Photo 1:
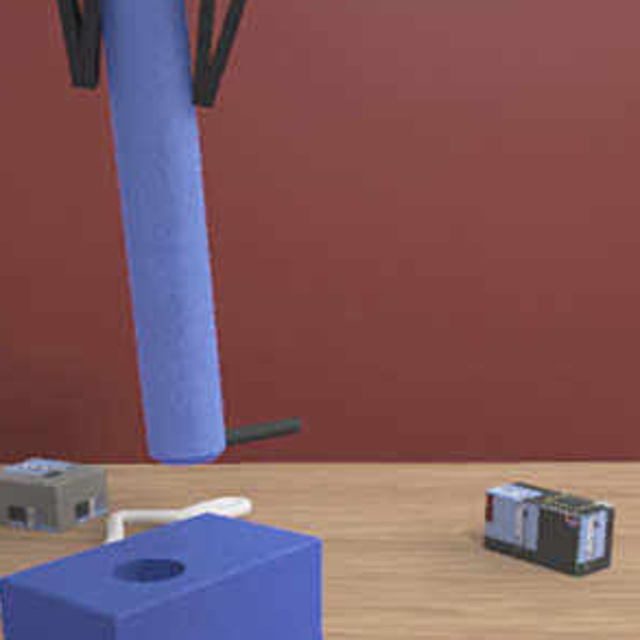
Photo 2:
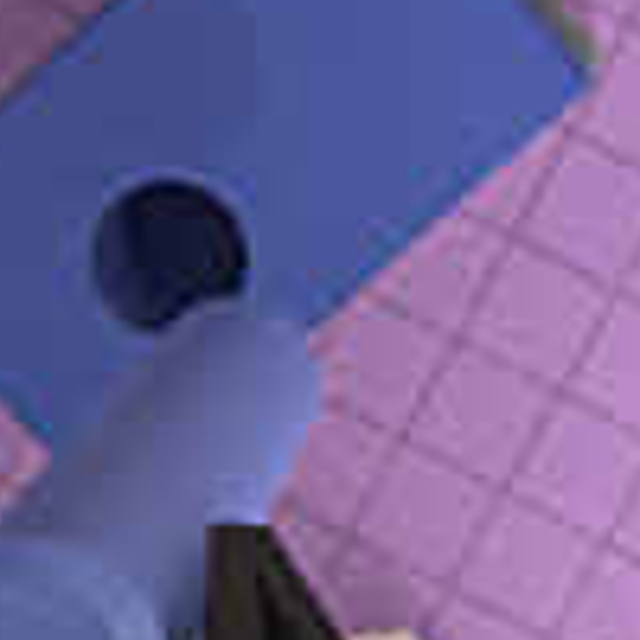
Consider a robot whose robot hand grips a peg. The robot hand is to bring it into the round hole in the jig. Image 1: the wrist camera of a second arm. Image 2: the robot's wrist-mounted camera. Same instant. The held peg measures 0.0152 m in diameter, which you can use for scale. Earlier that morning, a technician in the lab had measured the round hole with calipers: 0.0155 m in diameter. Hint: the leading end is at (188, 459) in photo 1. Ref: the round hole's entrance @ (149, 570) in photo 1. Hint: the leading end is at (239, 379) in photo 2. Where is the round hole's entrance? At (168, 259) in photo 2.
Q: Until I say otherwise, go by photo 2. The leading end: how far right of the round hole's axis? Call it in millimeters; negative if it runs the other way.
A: 9
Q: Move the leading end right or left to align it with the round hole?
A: left
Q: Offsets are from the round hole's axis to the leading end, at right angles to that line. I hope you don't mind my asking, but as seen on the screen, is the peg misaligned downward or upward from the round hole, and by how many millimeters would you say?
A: Downward, 6 mm
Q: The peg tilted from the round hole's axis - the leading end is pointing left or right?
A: right
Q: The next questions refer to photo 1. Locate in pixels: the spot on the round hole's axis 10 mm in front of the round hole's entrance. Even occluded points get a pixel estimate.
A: (146, 524)
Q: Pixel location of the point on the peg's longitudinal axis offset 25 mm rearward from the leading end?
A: (175, 332)
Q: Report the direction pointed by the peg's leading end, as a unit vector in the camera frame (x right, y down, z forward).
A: [0.05, 0.94, 0.33]
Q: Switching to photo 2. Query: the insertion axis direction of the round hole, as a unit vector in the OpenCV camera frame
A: [0.18, -0.28, 0.94]
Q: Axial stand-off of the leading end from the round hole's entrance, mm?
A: 25 mm
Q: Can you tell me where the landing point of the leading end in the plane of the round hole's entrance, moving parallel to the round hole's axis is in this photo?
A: (262, 325)
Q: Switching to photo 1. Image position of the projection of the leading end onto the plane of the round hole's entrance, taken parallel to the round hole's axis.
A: (194, 577)
